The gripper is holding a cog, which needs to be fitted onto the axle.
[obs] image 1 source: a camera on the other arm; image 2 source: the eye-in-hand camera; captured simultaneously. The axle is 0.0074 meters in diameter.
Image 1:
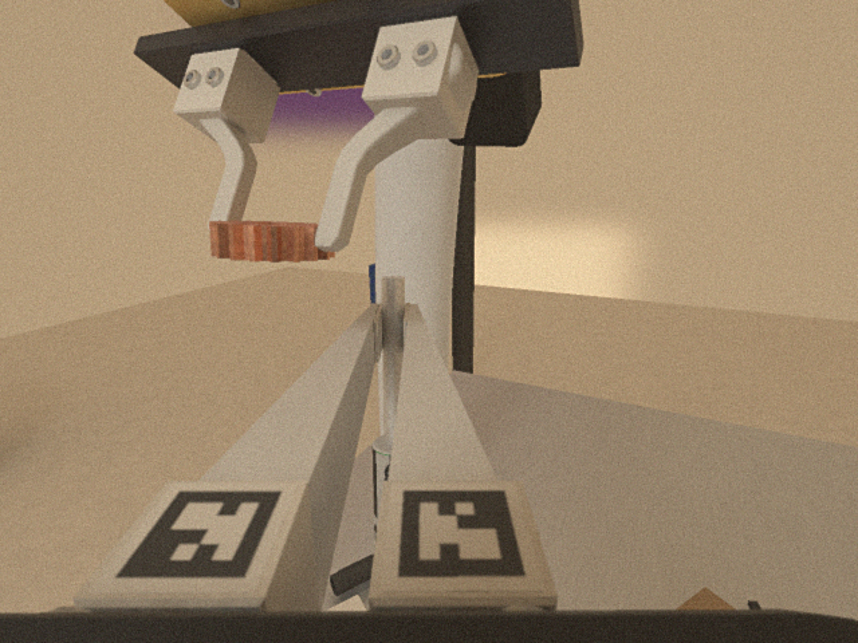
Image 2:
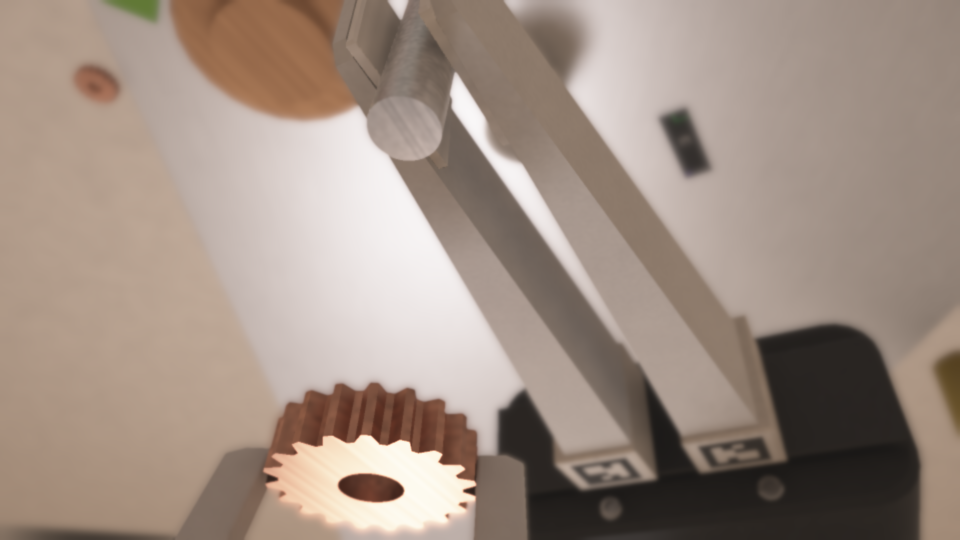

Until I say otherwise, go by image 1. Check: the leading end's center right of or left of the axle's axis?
Left
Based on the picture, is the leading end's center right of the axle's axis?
No
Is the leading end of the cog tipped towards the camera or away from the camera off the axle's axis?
Away
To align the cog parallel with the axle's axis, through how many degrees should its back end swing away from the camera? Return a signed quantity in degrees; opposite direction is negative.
2
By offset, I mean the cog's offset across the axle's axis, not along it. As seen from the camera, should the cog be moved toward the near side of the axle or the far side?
far
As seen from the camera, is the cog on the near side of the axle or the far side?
near
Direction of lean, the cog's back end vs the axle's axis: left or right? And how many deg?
Right, 2°
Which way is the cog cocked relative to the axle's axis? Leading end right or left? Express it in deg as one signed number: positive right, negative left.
-2
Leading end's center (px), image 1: (275, 255)
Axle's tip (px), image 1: (393, 276)
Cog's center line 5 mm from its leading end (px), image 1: (275, 233)
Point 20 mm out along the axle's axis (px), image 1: (392, 210)
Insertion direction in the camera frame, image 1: [0.00, 0.98, 0.21]
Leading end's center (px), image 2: (378, 437)
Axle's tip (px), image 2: (403, 129)
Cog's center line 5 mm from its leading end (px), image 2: (373, 472)
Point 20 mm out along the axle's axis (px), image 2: (361, 283)
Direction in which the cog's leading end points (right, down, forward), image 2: [0.03, -0.73, 0.68]
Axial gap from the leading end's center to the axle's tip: 8.9 mm
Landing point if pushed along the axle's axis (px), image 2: (390, 381)
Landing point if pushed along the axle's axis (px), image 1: (278, 294)
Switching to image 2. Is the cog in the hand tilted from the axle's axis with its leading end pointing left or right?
Left
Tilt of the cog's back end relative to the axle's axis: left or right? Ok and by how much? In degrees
Right, 3°
